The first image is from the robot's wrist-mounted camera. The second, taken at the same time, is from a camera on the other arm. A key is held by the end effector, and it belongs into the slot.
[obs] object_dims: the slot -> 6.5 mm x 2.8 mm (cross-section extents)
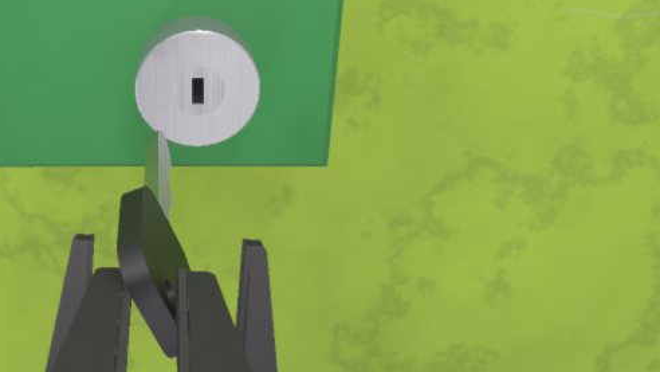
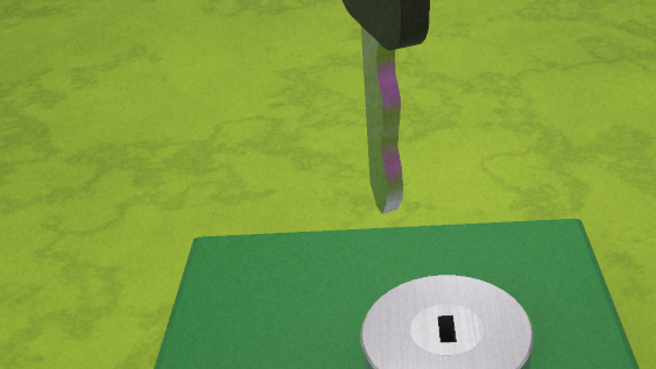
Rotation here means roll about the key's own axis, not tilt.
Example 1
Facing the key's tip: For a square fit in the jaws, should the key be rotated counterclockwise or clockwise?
Counterclockwise
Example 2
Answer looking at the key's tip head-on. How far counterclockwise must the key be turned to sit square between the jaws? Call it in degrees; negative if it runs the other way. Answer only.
+26
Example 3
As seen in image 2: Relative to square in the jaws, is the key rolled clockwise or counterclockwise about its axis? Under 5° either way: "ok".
Counterclockwise
